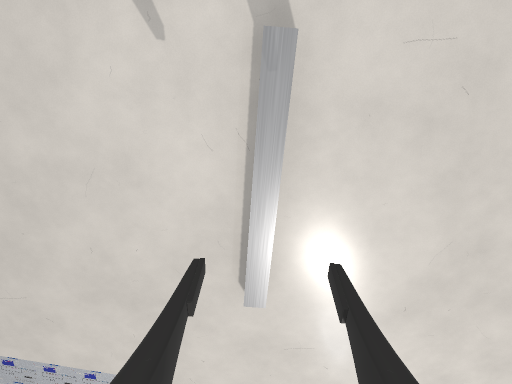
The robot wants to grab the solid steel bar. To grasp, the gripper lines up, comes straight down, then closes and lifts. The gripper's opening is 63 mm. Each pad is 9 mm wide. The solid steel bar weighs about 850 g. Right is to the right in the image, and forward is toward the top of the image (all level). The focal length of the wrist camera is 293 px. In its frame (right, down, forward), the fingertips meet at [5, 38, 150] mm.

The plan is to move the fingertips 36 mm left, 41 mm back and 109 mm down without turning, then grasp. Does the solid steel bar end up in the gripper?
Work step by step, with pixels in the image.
Open fingertips: [192, 221] and [261, 223]
Their height above the table: 9 mm
Way in: a finger hits the solid steel bar at [261, 225].
Answer: No
